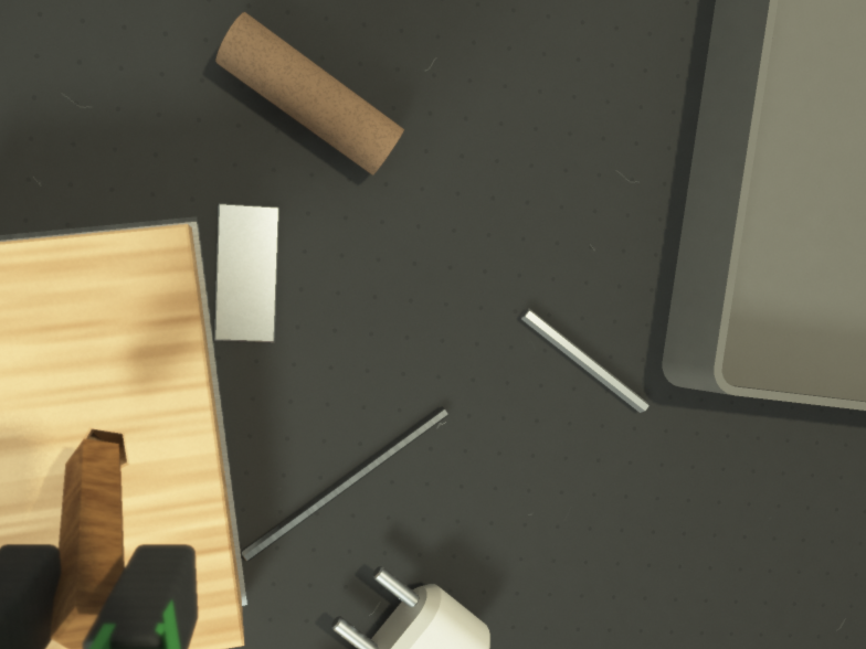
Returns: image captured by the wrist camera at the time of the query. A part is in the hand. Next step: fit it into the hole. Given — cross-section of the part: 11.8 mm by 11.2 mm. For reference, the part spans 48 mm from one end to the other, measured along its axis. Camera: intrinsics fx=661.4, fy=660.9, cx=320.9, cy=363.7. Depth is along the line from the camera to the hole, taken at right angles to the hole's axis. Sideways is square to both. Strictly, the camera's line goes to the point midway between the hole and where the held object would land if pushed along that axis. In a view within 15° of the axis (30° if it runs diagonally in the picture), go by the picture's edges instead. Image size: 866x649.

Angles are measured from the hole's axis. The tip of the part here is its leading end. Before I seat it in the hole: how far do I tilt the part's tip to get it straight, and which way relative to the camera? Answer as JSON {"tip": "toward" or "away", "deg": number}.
{"tip": "away", "deg": 11}
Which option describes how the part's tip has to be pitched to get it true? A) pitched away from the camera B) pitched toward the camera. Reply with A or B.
A
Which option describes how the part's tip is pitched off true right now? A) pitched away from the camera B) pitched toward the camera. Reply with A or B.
B
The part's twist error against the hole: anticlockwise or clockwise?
The twist error is clockwise.
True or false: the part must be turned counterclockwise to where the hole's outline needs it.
True
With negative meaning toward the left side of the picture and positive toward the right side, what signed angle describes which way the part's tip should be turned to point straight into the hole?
+17°
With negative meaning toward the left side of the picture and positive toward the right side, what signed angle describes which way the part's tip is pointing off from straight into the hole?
-17°
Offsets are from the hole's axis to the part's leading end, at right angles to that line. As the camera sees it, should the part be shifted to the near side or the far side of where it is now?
the far side
